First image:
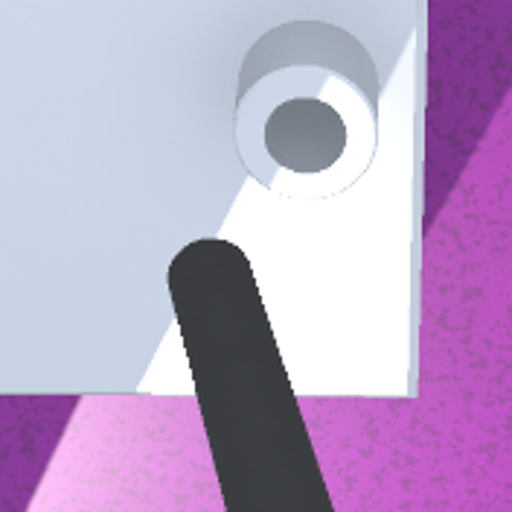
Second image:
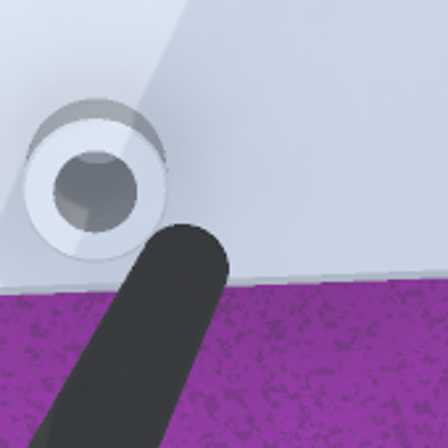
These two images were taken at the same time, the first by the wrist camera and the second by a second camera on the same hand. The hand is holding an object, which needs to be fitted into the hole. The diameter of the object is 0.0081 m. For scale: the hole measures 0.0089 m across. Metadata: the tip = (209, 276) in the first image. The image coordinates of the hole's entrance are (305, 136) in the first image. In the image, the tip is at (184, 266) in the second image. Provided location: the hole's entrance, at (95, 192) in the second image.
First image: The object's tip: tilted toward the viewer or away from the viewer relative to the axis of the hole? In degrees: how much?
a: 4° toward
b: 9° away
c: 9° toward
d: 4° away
d
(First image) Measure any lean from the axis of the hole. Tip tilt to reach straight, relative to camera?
4° toward the camera.
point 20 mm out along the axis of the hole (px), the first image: (299, 228)
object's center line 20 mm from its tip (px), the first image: (241, 382)
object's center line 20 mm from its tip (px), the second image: (142, 351)
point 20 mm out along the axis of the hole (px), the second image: (93, 241)
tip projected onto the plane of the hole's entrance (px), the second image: (172, 189)
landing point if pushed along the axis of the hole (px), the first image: (228, 135)
